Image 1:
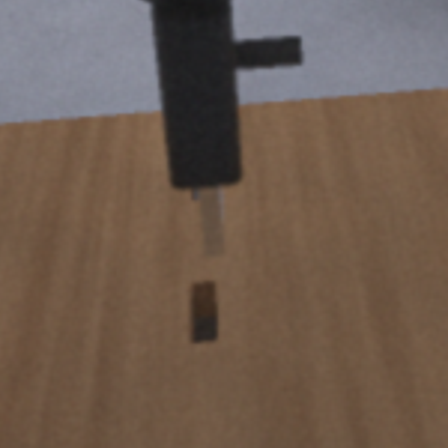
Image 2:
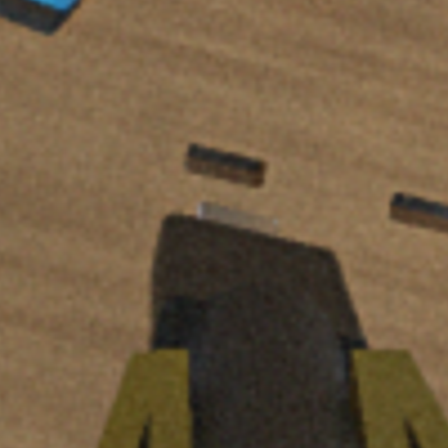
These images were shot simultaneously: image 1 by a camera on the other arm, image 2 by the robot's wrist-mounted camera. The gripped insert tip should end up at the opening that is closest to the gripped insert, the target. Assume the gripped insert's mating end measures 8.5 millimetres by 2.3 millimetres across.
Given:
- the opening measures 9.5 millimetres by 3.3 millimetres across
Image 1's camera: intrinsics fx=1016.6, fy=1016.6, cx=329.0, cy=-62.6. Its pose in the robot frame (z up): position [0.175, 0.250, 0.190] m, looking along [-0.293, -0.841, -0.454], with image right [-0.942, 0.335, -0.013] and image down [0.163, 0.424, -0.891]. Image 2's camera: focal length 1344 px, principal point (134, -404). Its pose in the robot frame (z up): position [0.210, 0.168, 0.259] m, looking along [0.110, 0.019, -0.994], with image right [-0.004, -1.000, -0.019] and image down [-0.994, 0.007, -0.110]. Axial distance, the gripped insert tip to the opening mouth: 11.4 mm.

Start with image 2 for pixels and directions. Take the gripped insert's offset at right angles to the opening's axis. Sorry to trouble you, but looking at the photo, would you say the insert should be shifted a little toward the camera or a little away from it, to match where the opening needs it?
toward
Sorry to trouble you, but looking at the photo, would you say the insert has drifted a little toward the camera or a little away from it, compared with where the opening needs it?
away
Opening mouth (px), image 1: (203, 310)
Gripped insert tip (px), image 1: (214, 231)
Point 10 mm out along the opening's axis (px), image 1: (197, 248)
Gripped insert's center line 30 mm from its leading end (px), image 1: (195, 12)
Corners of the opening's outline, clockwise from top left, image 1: (190, 282), (216, 280), (218, 340), (189, 343)
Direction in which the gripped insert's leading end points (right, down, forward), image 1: [0.01, 0.89, 0.45]
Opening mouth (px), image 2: (225, 166)
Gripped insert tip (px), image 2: (236, 219)
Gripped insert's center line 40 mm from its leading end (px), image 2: (264, 394)
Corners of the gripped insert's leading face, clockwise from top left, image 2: (202, 201), (274, 218), (270, 238), (198, 221)
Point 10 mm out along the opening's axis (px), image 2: (229, 194)
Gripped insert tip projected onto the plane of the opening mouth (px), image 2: (230, 185)
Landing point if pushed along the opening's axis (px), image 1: (220, 302)
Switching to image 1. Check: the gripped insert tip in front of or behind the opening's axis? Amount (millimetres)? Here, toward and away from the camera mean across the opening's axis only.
Behind, 1.0 mm
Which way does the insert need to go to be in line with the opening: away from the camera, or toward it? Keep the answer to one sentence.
It needs to go toward the camera.
